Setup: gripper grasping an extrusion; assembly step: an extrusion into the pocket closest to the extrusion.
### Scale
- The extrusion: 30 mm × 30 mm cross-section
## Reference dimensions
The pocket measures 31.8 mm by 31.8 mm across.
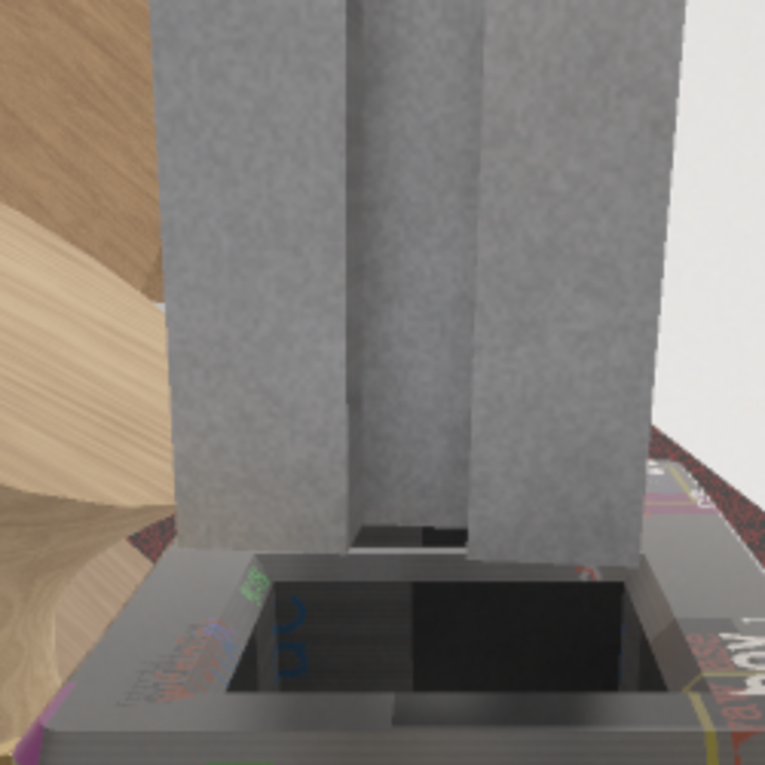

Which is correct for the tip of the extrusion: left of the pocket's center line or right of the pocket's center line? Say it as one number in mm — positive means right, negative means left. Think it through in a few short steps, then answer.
Tip at (424,505), pocket at (447,612)
Gap along the axis ≈ 9.3 mm
Pushed straight in, it lands at (425,623)
Its miss has a component of 22.7 px left
Scale that way ≈ 12.72 px/mm
Offset = 22.7 / 12.72 = 1.8 mm
=> -1.8
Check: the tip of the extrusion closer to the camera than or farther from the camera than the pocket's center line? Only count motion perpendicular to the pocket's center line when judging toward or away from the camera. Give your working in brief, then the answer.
Tip at (424,505), pocket at (447,612)
Gap along the axis ≈ 9.3 mm
Pushed straight in, it lands at (425,623)
Its miss has a component of 10.1 px closer to the camera
Scale that way ≈ 3.88 px/mm
Offset = 10.1 / 3.88 = 2.6 mm
=> Closer
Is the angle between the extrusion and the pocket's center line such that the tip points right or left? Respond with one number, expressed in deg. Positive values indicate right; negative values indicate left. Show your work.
Tip at (424,505)
30 mm back along its center line: (433,57)
If it were straight, that would be at (419,57)
The difference has a component of 13.4 px right
At about 15.07 px/mm, that's 13.4 / 15.07 = 0.9 mm
Its back end leans asin(0.9 / 30) = 2° that way, so its tip points left
=> -2
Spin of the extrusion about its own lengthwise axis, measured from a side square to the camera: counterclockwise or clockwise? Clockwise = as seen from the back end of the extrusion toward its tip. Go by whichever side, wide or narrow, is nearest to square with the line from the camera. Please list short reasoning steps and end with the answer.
Across its tip, its midline runs from (225,496) to (624,513)
Square to the camera, that would run from (223,500) to (623,510)
So it's rolled about 4° clockwise
=> Clockwise
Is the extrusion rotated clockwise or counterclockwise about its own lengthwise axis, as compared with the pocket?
Clockwise
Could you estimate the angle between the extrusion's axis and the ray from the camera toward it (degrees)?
77
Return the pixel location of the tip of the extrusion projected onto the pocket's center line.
(447,497)
